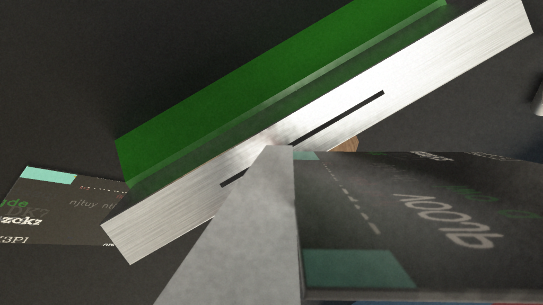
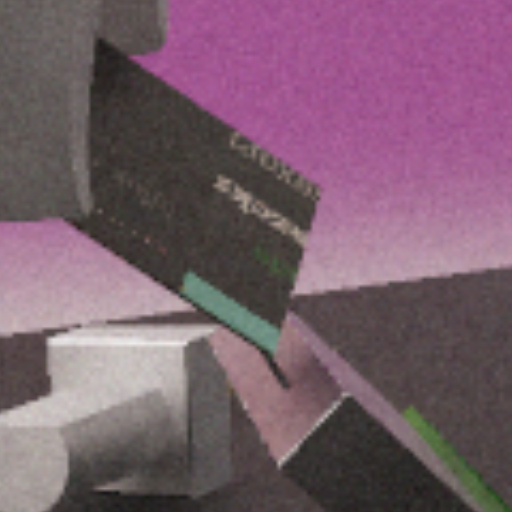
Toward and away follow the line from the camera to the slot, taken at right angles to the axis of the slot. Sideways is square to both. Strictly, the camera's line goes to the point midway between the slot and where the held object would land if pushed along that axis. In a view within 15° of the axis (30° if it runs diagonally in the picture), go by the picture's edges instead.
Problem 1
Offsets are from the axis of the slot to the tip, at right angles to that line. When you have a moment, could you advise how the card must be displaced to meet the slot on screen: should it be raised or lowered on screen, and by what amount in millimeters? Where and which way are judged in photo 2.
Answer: Lowered, 14.8 mm
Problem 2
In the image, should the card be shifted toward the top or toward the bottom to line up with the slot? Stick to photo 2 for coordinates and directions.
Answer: Toward the bottom
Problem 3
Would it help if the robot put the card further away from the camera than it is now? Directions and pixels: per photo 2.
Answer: No
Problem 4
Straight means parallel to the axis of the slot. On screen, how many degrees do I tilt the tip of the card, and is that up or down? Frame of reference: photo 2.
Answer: 9°, down
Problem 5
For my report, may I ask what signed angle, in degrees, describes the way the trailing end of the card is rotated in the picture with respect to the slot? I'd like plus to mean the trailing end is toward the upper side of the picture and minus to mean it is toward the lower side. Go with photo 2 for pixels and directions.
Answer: -9°
